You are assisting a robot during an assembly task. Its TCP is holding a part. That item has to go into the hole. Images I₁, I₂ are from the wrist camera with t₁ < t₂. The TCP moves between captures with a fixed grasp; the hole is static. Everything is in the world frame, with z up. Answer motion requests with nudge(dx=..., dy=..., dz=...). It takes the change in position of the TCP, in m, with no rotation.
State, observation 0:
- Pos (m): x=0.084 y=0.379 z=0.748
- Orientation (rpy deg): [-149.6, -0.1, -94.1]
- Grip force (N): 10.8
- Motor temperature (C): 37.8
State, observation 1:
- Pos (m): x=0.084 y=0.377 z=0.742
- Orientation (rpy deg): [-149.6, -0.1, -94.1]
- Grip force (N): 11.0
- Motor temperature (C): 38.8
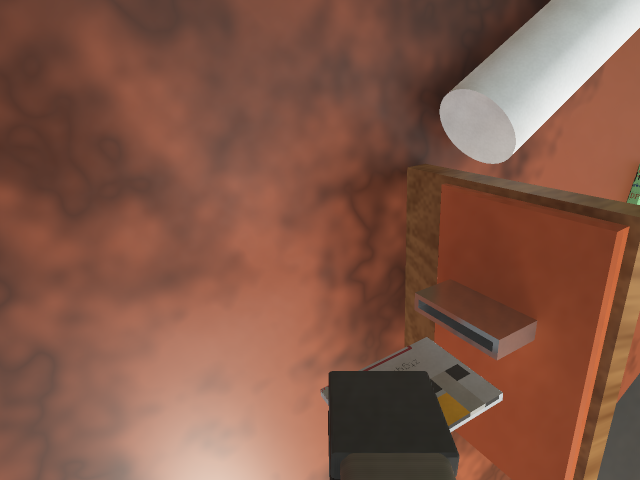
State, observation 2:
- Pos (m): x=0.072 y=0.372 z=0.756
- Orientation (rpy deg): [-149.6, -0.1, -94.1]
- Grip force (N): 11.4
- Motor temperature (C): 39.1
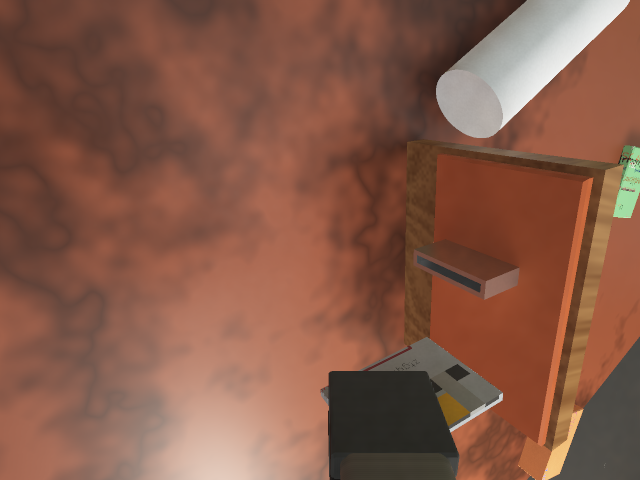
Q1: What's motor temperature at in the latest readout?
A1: 39.1 C
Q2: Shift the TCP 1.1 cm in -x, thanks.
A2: nudge(dx=-0.011, dy=0.000, dz=0.000)
